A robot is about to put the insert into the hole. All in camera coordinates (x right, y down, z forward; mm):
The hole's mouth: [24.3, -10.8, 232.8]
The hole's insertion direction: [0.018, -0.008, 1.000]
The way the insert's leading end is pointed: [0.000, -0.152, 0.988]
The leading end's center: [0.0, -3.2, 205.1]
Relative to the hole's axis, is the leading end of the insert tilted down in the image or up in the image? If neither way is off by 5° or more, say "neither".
Up
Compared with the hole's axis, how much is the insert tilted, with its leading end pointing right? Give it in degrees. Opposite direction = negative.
-1
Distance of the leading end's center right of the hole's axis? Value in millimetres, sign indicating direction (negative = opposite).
-24
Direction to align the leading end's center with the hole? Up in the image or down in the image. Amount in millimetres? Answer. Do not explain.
7 mm up
